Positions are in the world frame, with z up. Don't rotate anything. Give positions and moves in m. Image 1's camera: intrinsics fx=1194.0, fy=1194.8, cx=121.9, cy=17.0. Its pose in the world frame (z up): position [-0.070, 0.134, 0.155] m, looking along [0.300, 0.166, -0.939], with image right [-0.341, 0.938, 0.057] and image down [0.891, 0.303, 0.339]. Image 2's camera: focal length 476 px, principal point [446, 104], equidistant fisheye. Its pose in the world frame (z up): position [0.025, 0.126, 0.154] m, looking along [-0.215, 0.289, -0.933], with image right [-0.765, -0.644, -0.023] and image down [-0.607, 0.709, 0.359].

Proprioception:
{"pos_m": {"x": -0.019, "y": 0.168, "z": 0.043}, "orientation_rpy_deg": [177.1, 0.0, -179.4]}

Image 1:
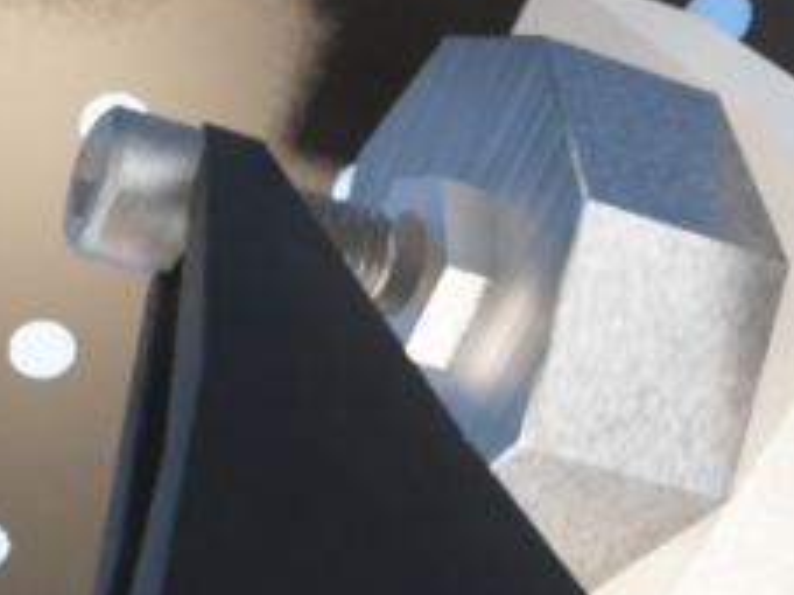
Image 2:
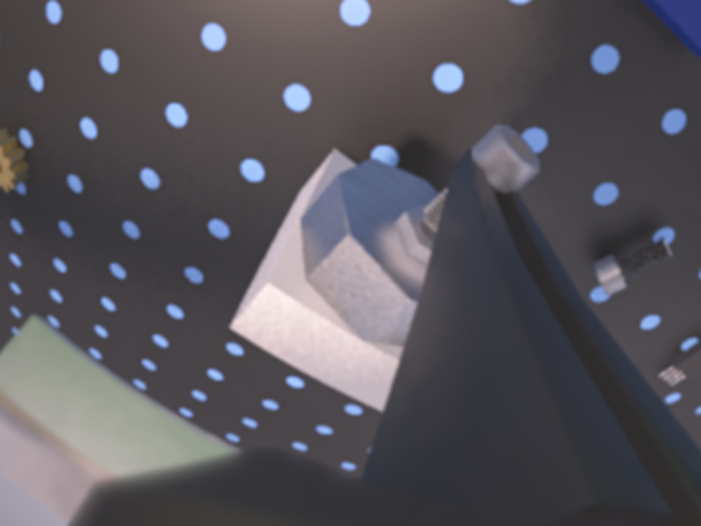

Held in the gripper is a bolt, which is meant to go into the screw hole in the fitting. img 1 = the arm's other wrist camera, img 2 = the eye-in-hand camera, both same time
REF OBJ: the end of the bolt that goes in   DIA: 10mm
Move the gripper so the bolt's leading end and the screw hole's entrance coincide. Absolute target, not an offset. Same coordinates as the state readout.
{"x": -0.020, "y": 0.170, "z": 0.045}
